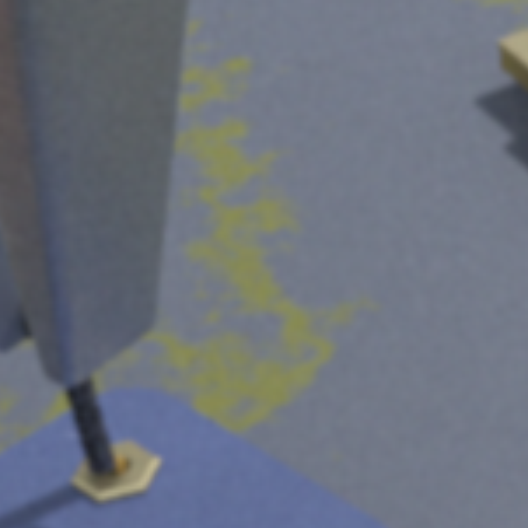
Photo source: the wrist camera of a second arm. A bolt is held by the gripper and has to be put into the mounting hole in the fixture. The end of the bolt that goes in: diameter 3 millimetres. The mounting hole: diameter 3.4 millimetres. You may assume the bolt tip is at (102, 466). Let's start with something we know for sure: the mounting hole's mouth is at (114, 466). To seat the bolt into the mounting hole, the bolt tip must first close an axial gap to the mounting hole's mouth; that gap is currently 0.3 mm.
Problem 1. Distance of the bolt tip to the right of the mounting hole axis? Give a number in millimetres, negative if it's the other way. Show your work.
Leading end at (102, 466), mounting hole at (114, 466)
Gap along the axis ≈ 0.3 mm
Pushed straight in, it lands at (102, 468)
Its miss has a component of 12.3 px left
Scale that way ≈ 10.25 px/mm
Offset = 12.3 / 10.25 = 1.2 mm
=> -1.2
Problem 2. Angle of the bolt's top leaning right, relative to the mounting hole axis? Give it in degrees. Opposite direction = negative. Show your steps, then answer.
Leading end at (102, 466)
10 mm back along its center line: (78, 384)
If it were straight, that would be at (85, 386)
The difference has a component of 6.2 px left
At about 10.47 px/mm, that's 6.2 / 10.47 = 0.6 mm
Its top leans asin(0.6 / 10) = 3° that way, so its leading end points right
=> -3
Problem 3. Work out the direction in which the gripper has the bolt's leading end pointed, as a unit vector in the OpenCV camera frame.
[0.17, 0.86, 0.49]
